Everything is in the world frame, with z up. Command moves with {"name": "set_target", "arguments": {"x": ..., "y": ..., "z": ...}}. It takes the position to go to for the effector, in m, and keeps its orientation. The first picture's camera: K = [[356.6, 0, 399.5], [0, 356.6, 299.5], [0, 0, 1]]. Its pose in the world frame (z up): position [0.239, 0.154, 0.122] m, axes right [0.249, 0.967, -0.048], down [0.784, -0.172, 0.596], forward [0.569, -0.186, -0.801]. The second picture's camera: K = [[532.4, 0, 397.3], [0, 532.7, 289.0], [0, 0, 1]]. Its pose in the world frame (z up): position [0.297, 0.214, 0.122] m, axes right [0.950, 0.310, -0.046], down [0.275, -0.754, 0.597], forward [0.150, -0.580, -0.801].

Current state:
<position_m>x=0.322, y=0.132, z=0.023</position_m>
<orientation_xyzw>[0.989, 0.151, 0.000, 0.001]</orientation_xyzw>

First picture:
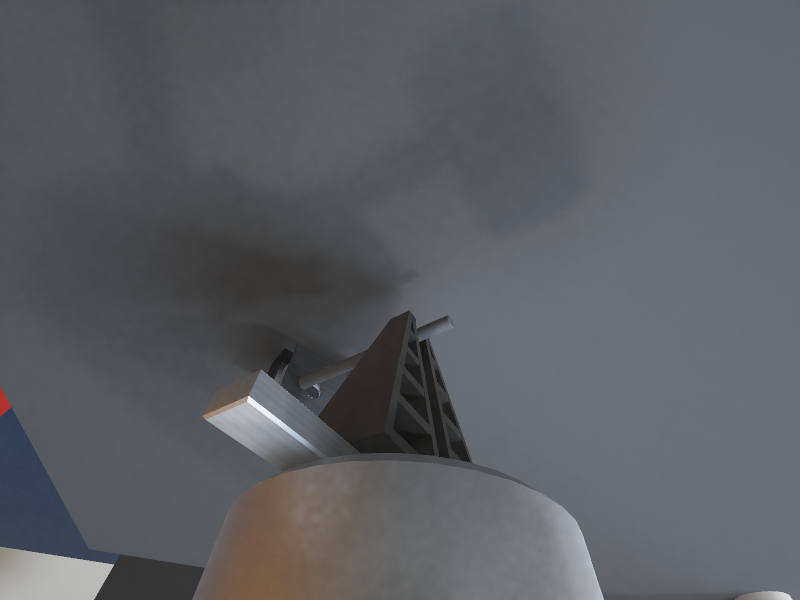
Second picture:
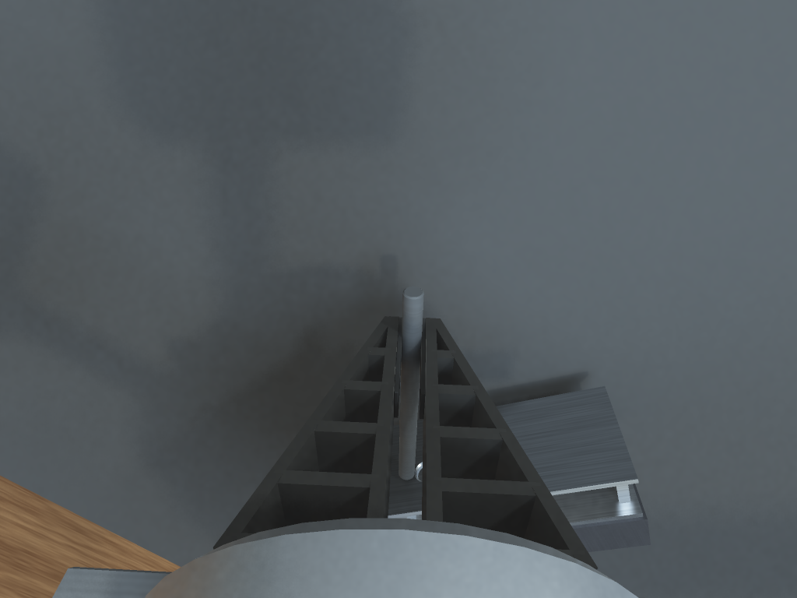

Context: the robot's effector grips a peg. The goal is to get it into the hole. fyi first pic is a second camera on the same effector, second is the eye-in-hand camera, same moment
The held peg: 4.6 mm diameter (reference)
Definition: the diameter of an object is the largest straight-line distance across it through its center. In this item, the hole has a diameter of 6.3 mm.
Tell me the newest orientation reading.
[0.989, 0.151, 0.000, 0.001]

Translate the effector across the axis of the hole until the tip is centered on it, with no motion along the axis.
{"name": "set_target", "arguments": {"x": 0.327, "y": 0.136, "z": 0.023}}

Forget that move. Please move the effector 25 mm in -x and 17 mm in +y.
{"name": "set_target", "arguments": {"x": 0.297, "y": 0.149, "z": 0.023}}
